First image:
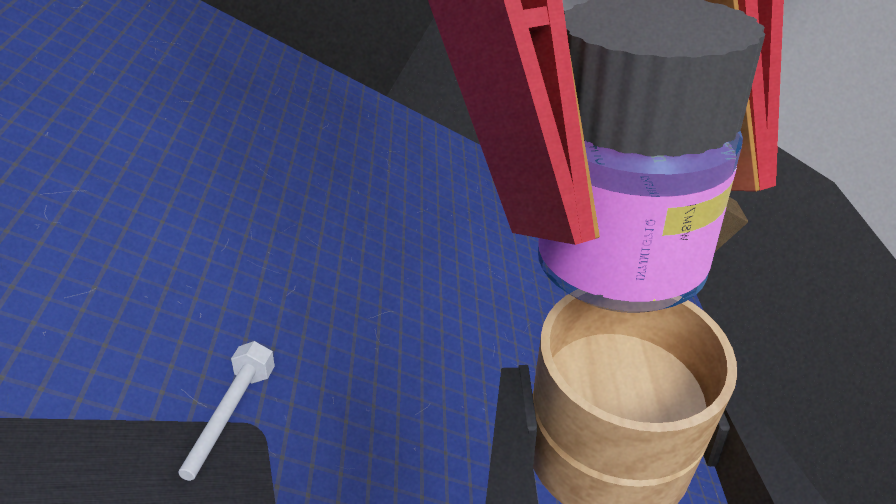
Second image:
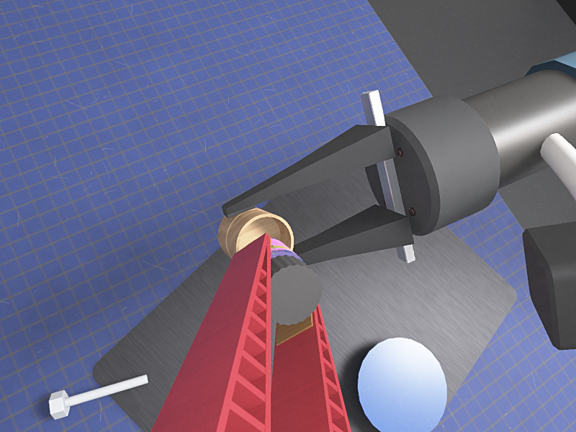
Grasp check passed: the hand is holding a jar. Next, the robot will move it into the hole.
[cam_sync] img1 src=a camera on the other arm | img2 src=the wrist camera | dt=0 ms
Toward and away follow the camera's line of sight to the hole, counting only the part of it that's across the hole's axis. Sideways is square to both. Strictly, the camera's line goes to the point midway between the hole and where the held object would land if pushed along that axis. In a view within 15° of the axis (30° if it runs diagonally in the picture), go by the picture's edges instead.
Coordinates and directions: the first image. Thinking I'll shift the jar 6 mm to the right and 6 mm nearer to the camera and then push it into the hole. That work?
Not yet. Tilt the jar's rear end 3° to the right and 6° nearer to the camera, pivoting on its leading end. Then make that move, and guide it straight in.
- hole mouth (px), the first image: [636, 348]
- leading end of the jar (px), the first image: [619, 267]
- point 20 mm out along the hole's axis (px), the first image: [664, 254]
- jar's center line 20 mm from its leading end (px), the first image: [638, 151]
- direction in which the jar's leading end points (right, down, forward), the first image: [0.02, 0.81, 0.59]
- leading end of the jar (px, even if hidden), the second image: [262, 262]
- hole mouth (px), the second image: [265, 244]
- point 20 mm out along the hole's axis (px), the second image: [284, 255]
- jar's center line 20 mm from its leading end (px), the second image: [277, 278]
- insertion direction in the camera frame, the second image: [-0.44, -0.16, 0.88]
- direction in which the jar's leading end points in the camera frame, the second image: [-0.35, -0.22, 0.91]
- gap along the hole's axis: 10 mm
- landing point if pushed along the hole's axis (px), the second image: [254, 257]
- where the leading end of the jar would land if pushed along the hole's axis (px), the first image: [608, 313]
